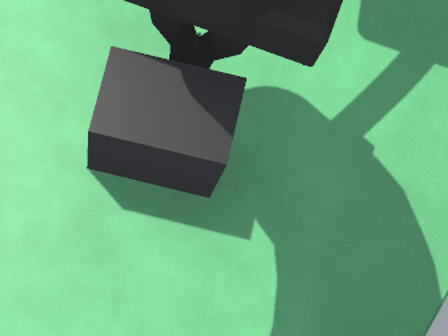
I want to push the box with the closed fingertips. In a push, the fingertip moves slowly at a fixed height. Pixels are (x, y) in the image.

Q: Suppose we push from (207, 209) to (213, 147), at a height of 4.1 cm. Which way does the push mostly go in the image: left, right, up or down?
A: up

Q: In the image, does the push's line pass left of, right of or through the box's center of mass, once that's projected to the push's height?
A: Right of it

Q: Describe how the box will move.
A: It slides, and turns counterclockwise by about 15° (seen from above).
